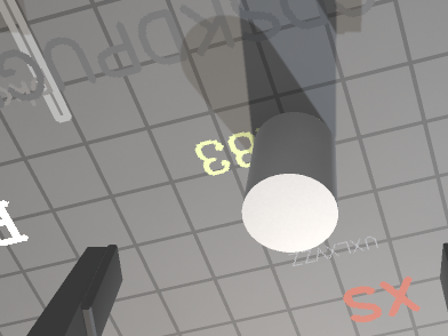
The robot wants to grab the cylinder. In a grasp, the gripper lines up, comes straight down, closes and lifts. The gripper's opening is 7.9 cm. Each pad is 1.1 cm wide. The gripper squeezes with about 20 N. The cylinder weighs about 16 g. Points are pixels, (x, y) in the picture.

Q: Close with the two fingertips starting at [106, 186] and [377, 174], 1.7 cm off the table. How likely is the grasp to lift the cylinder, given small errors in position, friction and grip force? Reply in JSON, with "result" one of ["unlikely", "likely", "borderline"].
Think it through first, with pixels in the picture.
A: Way in: clear.
The fingers overlap it by 1.7 cm from their tips.
Width at the pads: 2.5 cm
Once gripped, the pads press on it head-on.
Weight: about 16 g
Center of mass: [292, 178], 0.0 cm horizontally from the middle of where it's gripped
The pads can hold that.
Answer: {"result": "likely"}
